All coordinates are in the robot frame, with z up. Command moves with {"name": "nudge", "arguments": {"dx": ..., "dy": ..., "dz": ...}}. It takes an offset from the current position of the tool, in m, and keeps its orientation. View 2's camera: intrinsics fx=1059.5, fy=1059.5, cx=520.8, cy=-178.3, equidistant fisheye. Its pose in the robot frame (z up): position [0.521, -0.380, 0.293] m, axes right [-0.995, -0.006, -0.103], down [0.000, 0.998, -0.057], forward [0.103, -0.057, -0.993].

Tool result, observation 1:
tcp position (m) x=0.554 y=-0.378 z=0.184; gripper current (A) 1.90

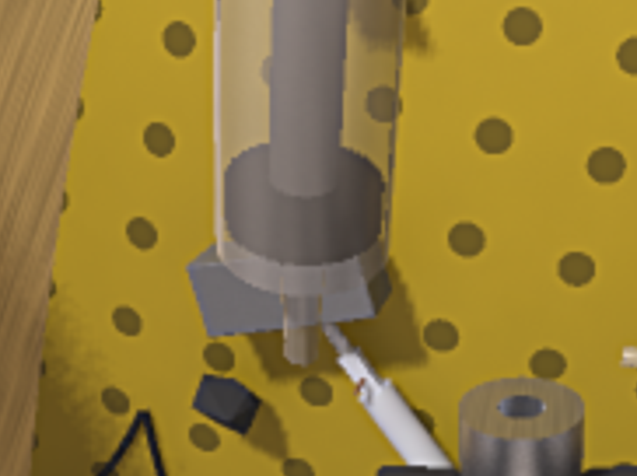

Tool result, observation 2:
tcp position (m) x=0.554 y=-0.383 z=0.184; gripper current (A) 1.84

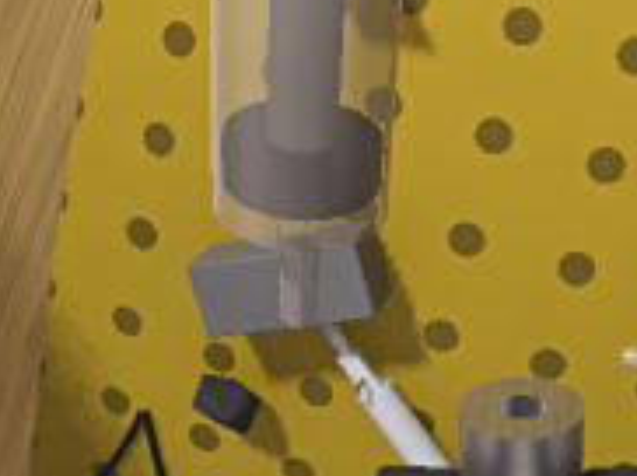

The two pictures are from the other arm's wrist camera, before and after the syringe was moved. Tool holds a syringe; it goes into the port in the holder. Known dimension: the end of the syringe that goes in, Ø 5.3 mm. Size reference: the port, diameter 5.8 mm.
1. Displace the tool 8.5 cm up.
{"name": "nudge", "arguments": {"dx": 0.000, "dy": 0.000, "dz": 0.085}}
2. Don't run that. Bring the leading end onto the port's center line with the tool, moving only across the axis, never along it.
{"name": "nudge", "arguments": {"dx": -0.029, "dy": 0.000, "dz": 0.004}}
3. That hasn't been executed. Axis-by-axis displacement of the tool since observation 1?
x=0.000 y=-0.005 z=0.000
